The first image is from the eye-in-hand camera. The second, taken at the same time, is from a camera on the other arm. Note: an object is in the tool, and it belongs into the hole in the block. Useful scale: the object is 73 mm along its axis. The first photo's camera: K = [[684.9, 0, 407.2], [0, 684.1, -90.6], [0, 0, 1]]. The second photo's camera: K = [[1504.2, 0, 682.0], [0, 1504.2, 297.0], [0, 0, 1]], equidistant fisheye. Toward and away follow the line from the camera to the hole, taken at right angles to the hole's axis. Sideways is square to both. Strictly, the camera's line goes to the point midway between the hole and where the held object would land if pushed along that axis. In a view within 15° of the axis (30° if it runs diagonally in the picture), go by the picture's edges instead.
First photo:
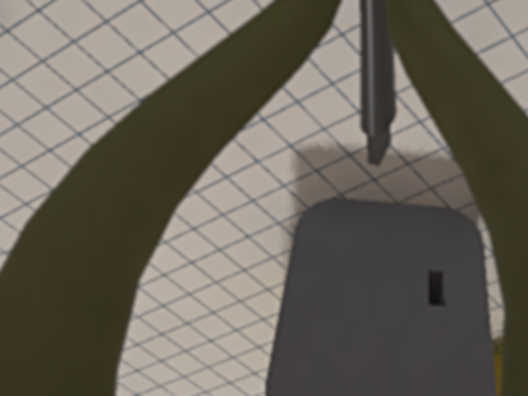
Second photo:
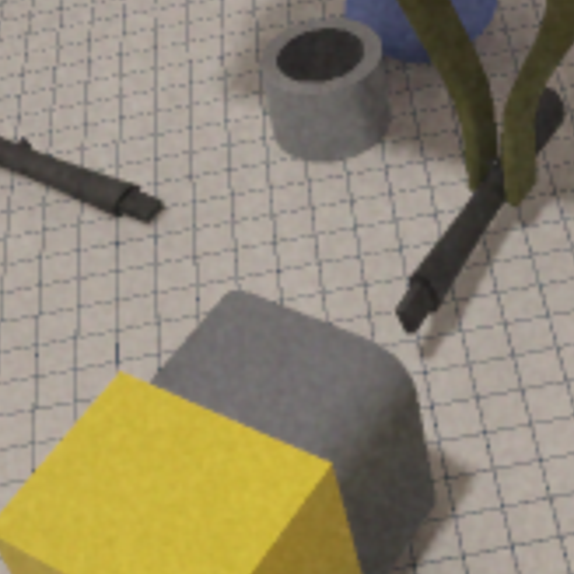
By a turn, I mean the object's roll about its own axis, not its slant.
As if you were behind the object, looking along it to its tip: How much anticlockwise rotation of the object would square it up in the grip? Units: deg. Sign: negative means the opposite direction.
18
